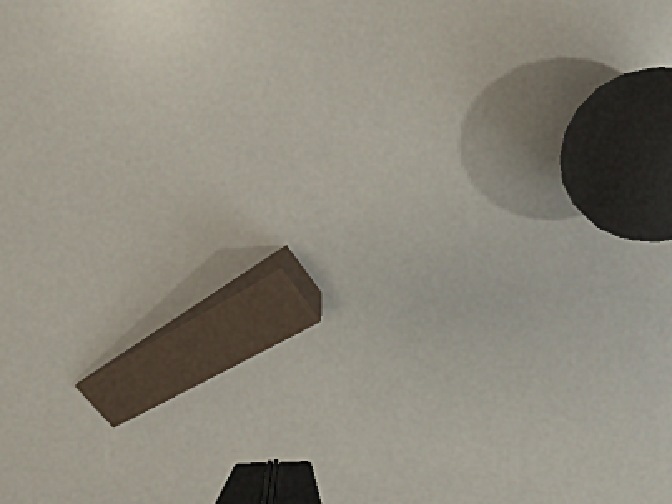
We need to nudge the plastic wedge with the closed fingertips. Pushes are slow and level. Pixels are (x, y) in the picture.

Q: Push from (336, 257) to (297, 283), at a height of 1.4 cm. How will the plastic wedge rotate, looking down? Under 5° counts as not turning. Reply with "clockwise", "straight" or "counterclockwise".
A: straight
